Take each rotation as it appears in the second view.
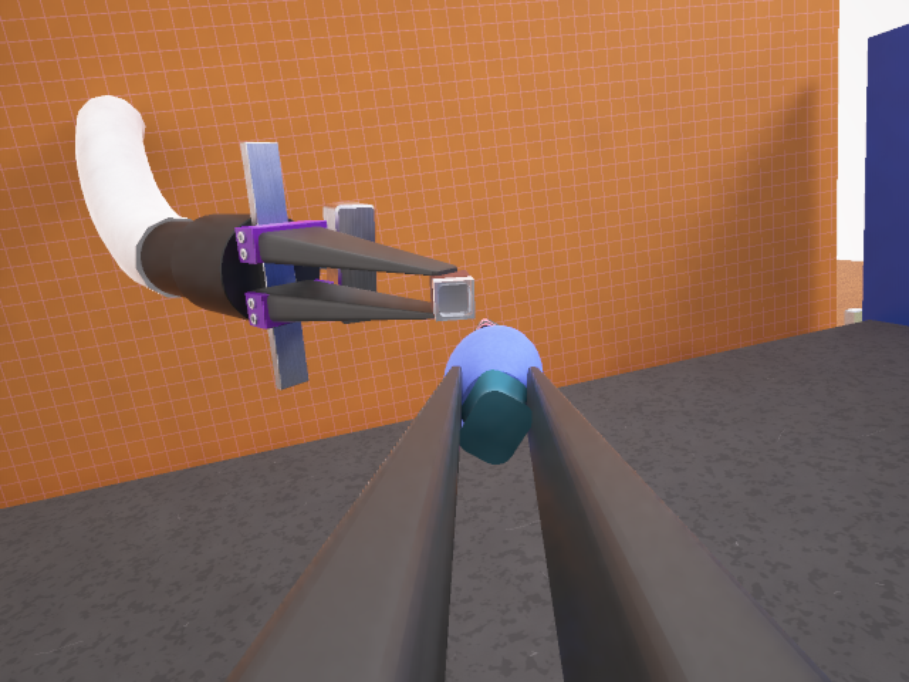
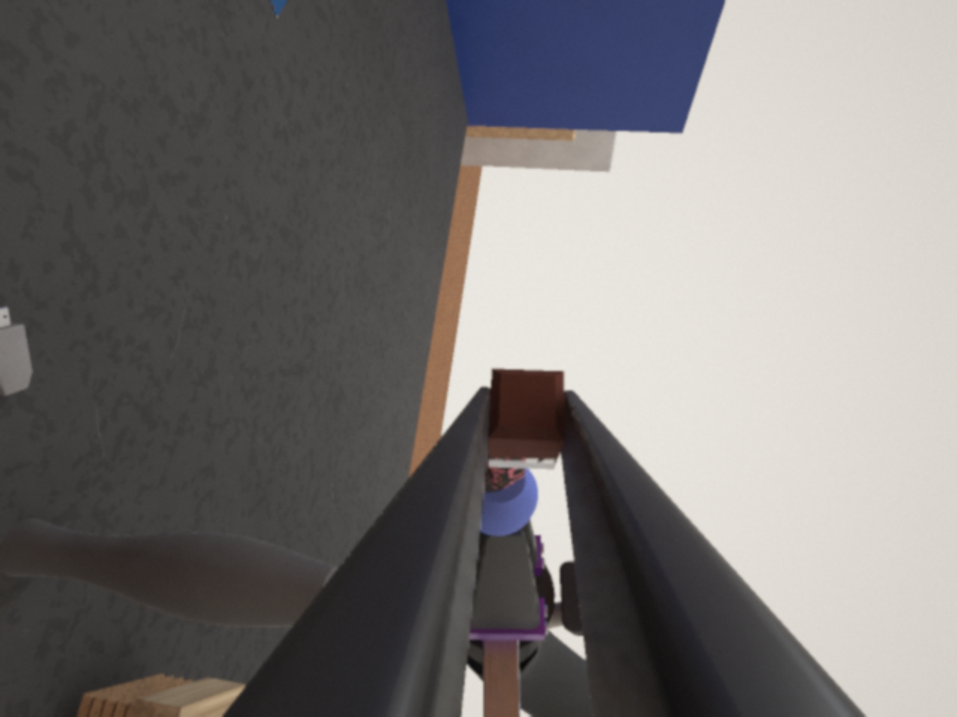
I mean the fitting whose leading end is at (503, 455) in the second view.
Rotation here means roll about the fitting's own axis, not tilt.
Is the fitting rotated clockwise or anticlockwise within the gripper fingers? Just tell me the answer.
anticlockwise
